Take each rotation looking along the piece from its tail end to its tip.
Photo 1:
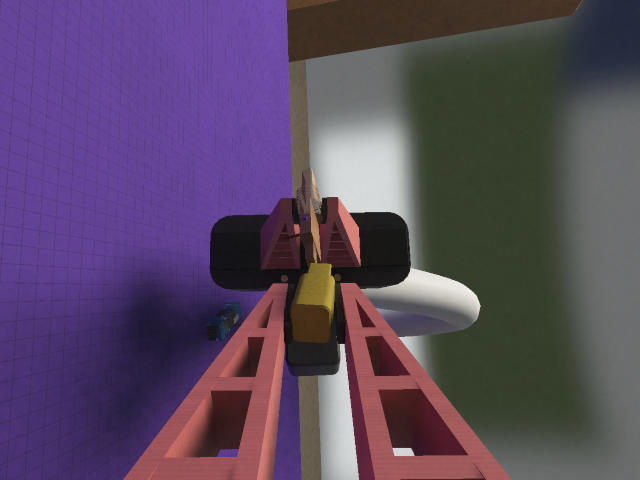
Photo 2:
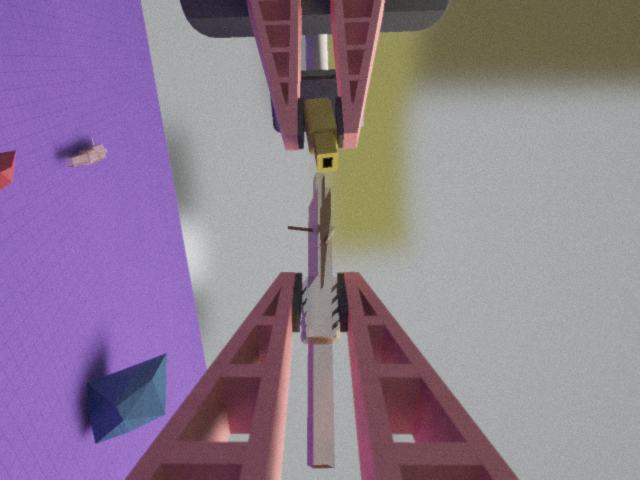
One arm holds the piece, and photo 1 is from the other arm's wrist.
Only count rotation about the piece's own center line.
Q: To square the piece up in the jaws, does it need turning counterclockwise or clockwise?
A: Counterclockwise
